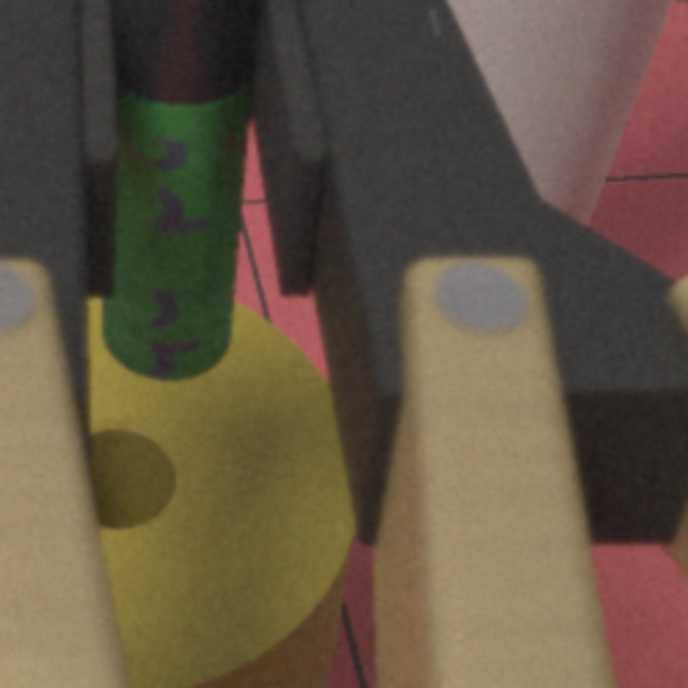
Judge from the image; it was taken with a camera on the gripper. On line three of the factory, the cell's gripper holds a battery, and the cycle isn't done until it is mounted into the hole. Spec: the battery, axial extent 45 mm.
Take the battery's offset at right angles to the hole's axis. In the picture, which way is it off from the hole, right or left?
right
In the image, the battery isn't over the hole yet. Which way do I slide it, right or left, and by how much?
Left, 4 mm
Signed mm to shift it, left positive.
4 mm
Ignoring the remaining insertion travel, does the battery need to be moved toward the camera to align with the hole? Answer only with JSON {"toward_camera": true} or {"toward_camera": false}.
{"toward_camera": false}
